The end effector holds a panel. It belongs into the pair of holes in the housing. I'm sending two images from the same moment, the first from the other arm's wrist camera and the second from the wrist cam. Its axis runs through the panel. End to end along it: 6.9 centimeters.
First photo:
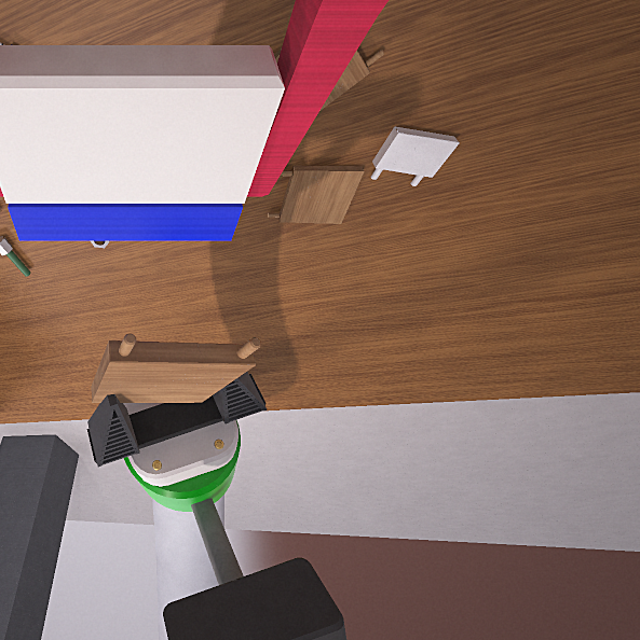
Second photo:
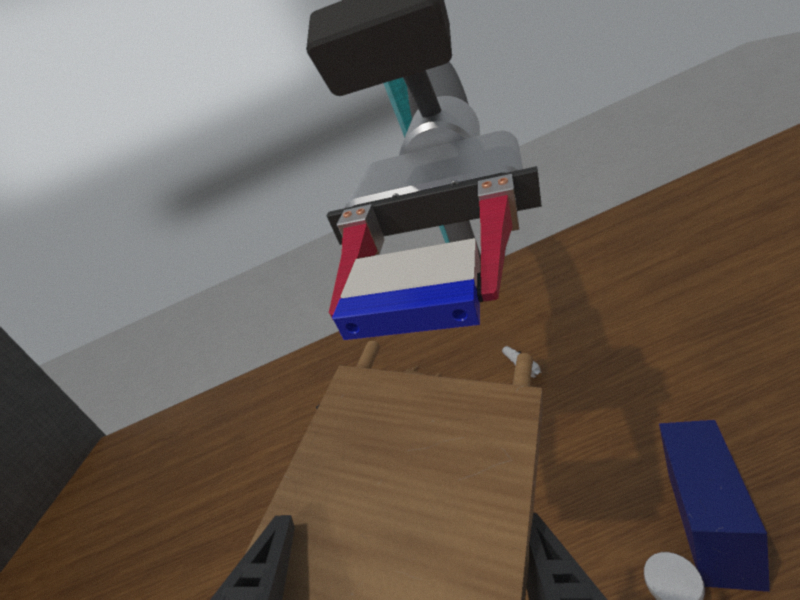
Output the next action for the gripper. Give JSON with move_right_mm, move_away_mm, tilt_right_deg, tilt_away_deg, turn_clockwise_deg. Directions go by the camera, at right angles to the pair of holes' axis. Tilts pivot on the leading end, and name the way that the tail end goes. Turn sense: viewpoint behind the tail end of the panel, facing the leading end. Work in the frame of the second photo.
{"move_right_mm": -14.6, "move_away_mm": 26.2, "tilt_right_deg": 9, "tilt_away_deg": -7, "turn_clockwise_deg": -3}
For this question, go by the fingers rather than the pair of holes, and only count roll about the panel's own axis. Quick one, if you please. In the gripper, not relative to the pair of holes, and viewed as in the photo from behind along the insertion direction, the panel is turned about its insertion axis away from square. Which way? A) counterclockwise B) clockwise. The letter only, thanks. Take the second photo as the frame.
A
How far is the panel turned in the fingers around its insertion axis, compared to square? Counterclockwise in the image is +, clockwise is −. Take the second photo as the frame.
15°
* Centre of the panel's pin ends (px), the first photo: (195, 340)
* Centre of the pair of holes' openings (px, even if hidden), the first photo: (125, 223)
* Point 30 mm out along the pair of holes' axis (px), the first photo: (125, 284)
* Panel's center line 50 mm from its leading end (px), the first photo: (157, 383)
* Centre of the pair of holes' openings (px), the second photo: (403, 322)
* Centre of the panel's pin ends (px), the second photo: (444, 349)
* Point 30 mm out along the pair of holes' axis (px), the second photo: (390, 383)
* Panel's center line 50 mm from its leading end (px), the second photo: (385, 542)
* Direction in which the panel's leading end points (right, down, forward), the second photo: [0.30, -0.69, 0.65]
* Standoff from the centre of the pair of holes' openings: 35.1 mm
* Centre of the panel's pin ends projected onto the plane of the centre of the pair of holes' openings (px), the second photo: (451, 275)
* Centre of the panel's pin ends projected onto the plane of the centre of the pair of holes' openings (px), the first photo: (216, 279)
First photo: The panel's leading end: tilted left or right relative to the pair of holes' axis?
Right
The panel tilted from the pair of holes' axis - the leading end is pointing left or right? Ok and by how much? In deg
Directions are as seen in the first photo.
Right, 11 degrees
